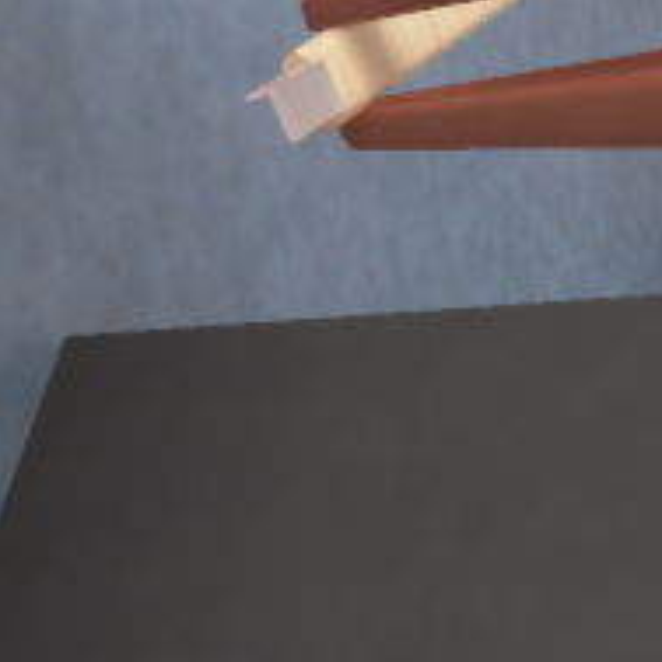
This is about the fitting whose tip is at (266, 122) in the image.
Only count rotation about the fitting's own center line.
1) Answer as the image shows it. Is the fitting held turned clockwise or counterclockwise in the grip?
Counterclockwise

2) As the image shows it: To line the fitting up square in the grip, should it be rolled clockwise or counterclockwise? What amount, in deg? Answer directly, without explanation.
Clockwise, 8 degrees
